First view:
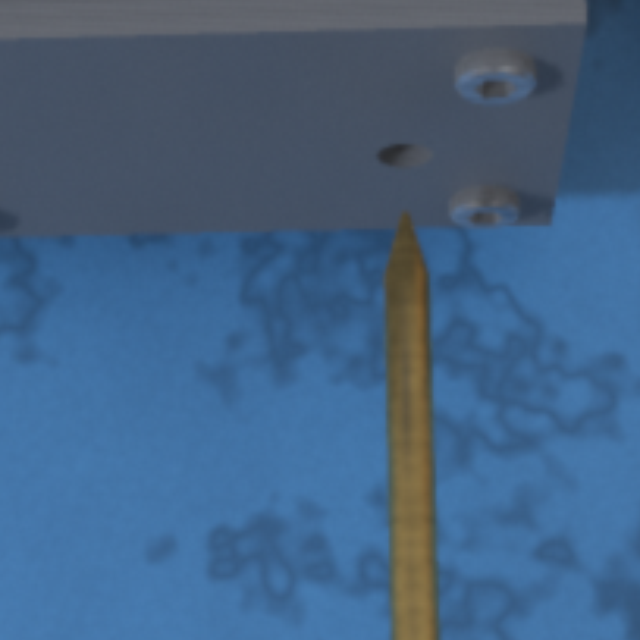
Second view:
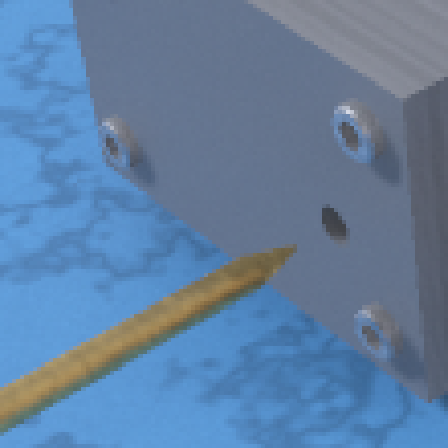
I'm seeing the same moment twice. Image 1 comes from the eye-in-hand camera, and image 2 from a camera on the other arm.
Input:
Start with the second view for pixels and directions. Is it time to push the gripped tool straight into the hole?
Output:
Yes. It's lined up and straight, so push it straight in.
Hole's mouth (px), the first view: x=404, y=155
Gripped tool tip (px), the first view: x=405, y=212
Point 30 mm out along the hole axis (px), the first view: x=412, y=563
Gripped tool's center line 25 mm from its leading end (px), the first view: x=413, y=555
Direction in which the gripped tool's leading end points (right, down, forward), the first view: [-0.01, -0.95, 0.31]
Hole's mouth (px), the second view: x=334, y=226
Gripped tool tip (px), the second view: x=295, y=247
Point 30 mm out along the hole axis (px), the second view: x=51, y=382
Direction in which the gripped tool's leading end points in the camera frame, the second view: [0.73, -0.50, 0.46]
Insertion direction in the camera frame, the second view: [0.74, -0.49, 0.46]
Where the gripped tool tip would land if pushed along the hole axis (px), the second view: x=334, y=226
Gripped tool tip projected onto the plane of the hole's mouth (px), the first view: x=404, y=155
